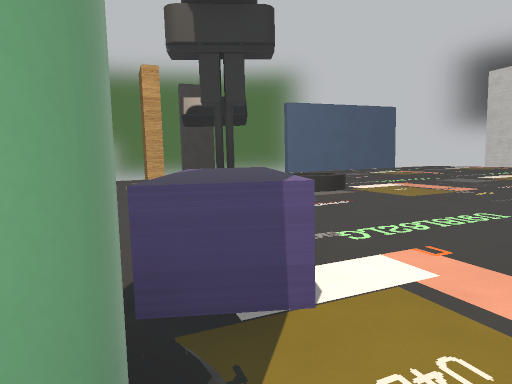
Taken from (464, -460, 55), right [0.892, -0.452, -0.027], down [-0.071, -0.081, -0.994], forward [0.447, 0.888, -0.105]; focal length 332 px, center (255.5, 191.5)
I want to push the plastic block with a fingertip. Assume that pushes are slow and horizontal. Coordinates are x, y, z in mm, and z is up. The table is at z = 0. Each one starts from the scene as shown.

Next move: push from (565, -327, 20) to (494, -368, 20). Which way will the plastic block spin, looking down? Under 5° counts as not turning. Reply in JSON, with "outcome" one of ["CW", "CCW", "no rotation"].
{"outcome": "CW"}

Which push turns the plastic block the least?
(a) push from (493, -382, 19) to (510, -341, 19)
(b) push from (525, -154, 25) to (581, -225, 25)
(a)
